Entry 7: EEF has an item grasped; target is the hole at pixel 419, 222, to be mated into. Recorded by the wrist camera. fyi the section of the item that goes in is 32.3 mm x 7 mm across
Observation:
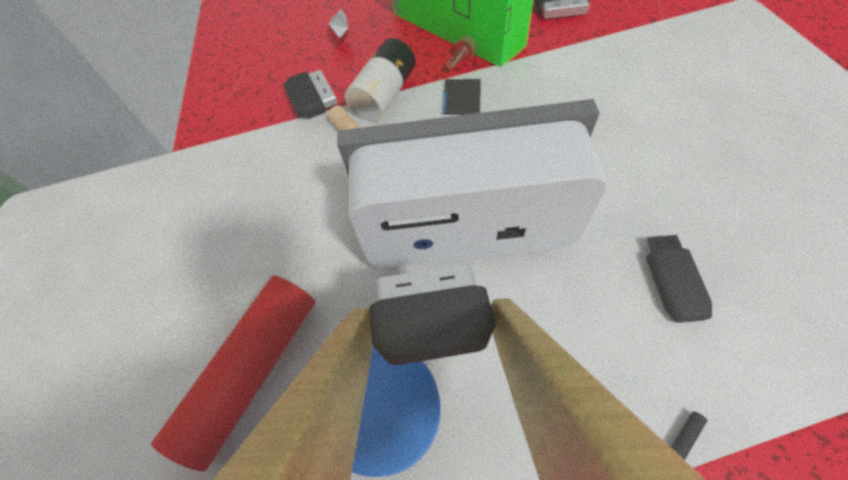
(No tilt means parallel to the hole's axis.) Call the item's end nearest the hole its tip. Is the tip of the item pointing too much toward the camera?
No

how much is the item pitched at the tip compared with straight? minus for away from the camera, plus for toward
-4°

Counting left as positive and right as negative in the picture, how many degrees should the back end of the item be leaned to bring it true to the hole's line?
4°

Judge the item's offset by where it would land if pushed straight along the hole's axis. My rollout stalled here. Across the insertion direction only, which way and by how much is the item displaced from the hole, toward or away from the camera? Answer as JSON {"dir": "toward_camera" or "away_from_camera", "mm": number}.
{"dir": "toward_camera", "mm": 19.6}

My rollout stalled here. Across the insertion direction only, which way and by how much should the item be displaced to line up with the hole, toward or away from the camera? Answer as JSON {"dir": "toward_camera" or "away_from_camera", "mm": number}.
{"dir": "away_from_camera", "mm": 19.6}

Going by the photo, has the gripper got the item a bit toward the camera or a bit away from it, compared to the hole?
A bit toward the camera, 19.6 mm.

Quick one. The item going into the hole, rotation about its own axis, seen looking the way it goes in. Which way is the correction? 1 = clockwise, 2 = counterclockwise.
2

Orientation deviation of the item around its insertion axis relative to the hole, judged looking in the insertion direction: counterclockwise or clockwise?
clockwise

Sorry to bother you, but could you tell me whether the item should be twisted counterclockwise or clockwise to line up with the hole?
Counterclockwise
